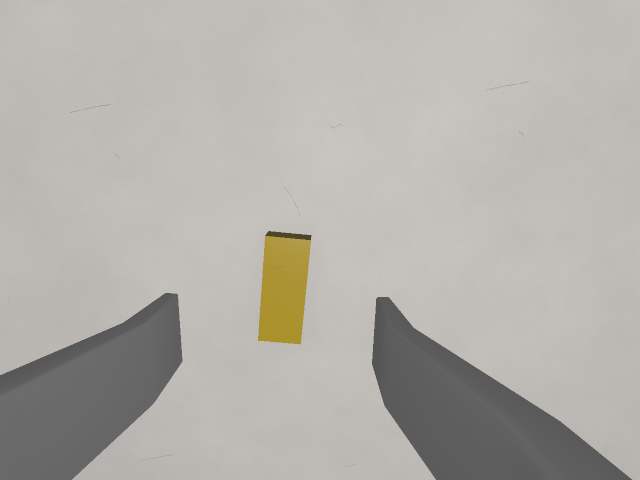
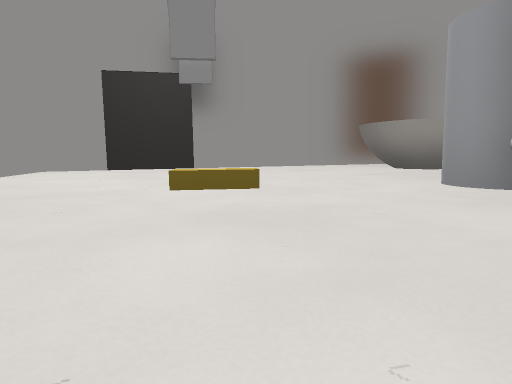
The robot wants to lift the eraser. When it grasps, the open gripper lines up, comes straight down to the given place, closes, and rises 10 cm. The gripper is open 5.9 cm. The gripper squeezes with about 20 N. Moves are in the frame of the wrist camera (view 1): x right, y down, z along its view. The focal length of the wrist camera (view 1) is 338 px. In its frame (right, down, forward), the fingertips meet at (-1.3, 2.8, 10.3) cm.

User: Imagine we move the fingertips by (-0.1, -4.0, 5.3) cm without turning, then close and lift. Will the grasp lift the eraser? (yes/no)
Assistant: no
